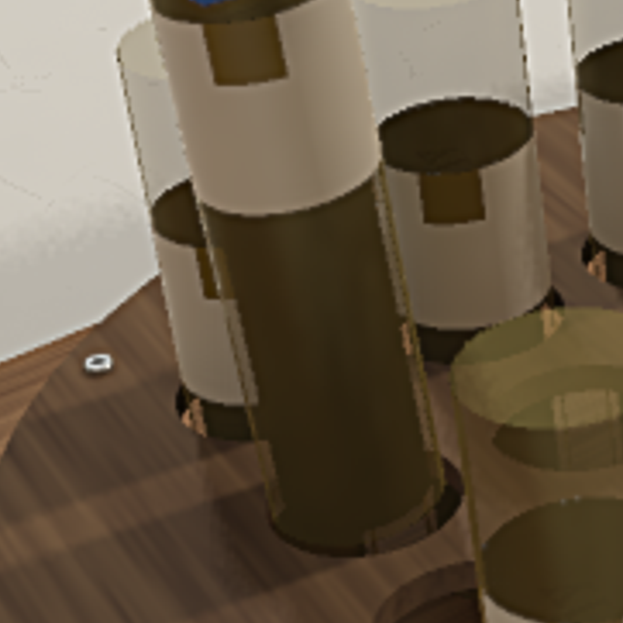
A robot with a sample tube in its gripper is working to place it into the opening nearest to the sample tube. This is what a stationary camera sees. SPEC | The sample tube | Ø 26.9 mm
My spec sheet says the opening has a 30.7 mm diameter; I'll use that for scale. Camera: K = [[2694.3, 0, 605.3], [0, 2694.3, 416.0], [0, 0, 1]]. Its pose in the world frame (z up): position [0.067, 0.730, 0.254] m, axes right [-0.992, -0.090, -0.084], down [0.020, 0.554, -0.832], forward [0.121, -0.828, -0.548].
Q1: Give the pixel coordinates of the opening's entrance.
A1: (365, 498)
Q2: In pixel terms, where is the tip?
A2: (359, 499)
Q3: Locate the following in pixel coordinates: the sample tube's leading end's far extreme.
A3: (352, 457)
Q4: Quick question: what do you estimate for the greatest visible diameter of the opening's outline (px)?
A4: 200
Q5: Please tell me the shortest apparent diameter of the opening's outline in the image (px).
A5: 112
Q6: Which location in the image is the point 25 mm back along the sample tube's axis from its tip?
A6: (329, 361)
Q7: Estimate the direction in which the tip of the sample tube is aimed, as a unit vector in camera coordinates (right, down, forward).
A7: [0.13, 0.83, 0.54]
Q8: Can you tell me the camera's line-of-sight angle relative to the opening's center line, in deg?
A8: 56
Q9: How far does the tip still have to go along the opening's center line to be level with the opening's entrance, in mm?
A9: 0.7 mm
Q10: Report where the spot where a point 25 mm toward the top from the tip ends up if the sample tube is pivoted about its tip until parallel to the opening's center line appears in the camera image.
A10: (336, 361)
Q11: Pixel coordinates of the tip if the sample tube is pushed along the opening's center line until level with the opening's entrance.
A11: (359, 502)
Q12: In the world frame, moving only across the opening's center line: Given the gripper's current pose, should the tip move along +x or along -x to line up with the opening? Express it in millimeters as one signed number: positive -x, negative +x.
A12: 0.7
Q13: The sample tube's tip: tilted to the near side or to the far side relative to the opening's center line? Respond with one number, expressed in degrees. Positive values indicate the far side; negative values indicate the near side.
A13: -1
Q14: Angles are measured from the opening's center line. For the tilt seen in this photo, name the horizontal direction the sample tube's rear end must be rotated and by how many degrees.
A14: Right, 2°
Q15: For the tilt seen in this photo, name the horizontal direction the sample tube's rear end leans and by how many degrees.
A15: Left, 2°
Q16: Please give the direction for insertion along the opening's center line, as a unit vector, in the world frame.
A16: [0.00, 0.00, -1.00]
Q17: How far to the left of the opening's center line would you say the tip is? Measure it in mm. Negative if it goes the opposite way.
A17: 0.9
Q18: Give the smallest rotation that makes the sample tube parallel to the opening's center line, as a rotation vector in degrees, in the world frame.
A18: [0, -3, 0]
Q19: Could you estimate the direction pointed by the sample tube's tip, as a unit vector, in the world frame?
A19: [-0.05, 0.01, -1.00]
